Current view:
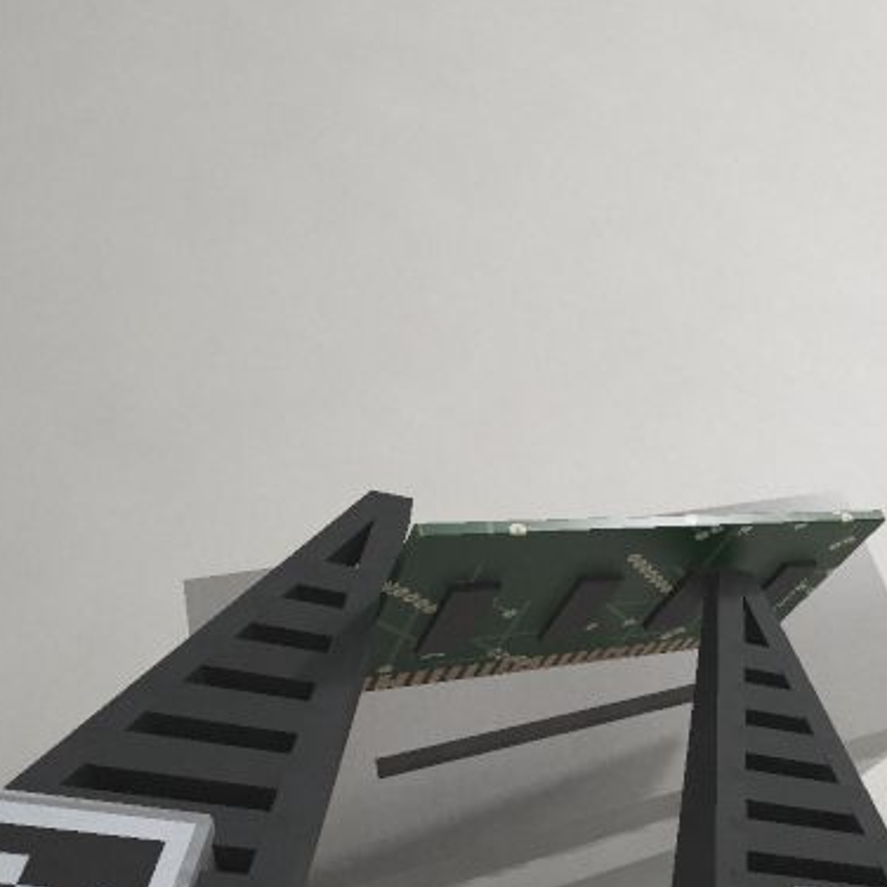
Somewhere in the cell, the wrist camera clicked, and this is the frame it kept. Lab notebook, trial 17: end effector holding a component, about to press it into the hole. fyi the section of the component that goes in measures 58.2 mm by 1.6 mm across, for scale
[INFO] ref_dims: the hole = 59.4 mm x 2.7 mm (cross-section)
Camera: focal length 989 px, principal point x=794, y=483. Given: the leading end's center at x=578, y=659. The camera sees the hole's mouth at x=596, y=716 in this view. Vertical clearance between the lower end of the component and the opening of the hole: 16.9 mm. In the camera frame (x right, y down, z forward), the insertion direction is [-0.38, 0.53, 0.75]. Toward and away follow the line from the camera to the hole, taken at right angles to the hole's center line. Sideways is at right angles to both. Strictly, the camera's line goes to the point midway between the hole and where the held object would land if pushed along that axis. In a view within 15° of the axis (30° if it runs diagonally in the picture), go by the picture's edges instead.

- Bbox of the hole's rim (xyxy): [374, 665, 777, 779]
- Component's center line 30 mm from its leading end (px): x=680, y=533
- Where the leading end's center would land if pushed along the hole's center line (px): x=552, y=706

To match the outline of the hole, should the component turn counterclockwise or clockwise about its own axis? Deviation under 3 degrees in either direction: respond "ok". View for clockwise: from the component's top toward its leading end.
ok

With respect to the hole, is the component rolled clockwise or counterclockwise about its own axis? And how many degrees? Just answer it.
Clockwise, 1 degree

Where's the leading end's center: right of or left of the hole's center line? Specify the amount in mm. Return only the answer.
Left, 6.1 mm

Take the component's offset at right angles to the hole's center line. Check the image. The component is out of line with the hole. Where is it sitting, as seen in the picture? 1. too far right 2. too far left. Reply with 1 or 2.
2

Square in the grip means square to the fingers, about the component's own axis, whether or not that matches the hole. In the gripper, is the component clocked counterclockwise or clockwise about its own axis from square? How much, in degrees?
Counterclockwise, 24 degrees

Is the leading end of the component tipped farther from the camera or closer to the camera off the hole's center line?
Closer
